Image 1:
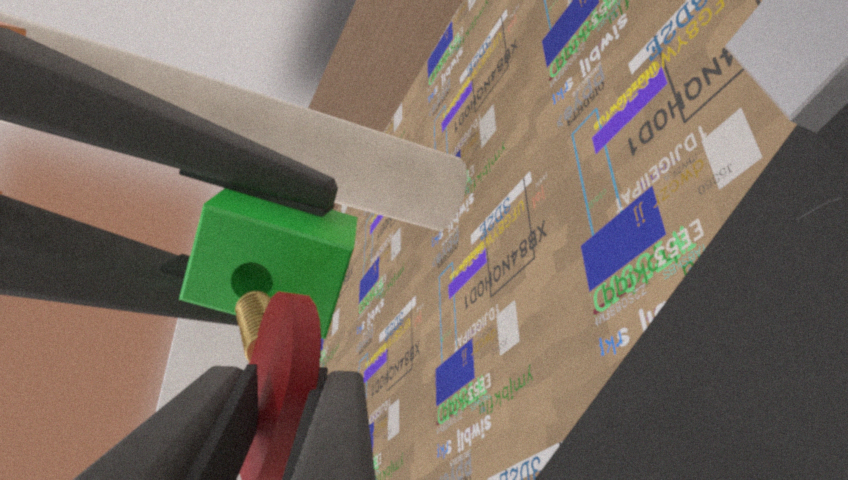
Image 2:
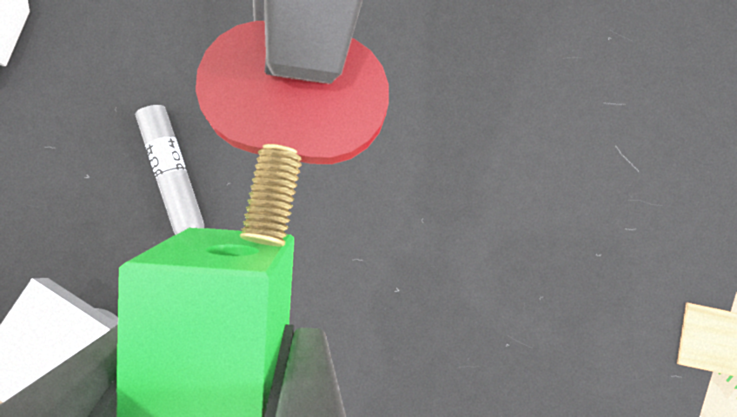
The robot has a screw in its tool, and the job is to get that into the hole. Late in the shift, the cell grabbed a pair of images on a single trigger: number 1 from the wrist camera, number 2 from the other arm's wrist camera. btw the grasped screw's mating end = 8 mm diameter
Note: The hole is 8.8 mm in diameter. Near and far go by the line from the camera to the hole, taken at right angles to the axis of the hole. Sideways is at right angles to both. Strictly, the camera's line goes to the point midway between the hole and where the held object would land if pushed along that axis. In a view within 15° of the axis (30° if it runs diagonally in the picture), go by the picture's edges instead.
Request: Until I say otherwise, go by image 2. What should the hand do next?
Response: Tilt the screw's rear end 9° left and 18° closer to the camera, pivoting on its tip. Move the screw 4.9 mm left and 1.2 mm closer to the camera. Then slide it straight in.
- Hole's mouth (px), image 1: x=251, y=282
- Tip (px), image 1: x=254, y=306
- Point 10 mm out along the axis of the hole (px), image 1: x=242, y=297
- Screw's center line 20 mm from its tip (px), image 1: x=268, y=361
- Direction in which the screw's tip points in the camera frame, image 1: [-0.34, -0.42, 0.84]
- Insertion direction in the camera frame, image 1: [-0.07, -0.24, 0.97]
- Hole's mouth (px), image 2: x=232, y=250
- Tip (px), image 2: x=262, y=241
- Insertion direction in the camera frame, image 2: [-0.07, 0.99, 0.13]
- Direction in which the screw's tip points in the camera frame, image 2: [-0.17, 0.96, -0.21]
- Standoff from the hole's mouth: 1.4 mm
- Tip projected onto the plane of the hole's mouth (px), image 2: x=261, y=249
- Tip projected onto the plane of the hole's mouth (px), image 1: x=255, y=304
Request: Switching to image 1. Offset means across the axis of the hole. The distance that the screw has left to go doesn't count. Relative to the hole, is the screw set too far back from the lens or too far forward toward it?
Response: Too far back from the lens, 4.0 mm.
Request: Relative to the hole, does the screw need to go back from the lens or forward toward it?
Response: Forward toward the lens, 4.0 mm.
